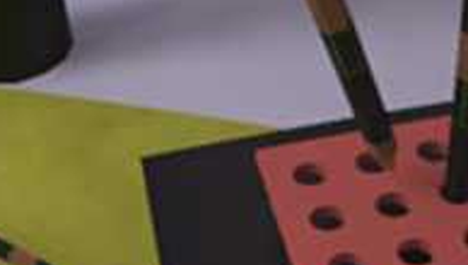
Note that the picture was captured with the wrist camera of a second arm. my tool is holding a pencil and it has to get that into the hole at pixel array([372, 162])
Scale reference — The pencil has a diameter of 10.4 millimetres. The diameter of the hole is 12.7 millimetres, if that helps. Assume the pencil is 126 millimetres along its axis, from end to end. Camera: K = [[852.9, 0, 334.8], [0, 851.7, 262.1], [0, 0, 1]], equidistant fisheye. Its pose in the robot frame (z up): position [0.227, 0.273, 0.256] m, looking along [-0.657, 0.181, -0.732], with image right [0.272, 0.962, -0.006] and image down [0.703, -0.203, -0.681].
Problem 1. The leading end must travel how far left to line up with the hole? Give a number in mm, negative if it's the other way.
8
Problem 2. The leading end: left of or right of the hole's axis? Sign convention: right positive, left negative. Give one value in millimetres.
8
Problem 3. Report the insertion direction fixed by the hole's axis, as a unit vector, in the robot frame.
[0.00, 0.00, -1.00]
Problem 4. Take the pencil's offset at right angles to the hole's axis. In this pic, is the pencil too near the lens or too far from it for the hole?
Too near
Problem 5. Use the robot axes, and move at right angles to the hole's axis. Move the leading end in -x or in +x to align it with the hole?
-x
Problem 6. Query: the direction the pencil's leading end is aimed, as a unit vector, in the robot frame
[-0.14, 0.31, -0.94]
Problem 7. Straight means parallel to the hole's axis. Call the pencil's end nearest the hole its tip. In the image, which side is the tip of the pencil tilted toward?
Right
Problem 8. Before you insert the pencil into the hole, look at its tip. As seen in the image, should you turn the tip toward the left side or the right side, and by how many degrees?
The left side, 14 degrees
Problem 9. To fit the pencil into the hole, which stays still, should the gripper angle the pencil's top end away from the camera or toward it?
Angle the top end 14 degrees away from the camera.
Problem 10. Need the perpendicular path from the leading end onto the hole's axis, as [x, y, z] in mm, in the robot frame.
[-10.0, -4.6, 0.0]
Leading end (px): (393, 173)
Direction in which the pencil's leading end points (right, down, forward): [0.27, 0.48, 0.84]
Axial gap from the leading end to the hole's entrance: 2 mm
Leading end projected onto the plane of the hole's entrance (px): (393, 177)
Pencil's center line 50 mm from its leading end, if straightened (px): (399, 56)
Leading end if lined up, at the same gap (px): (372, 158)
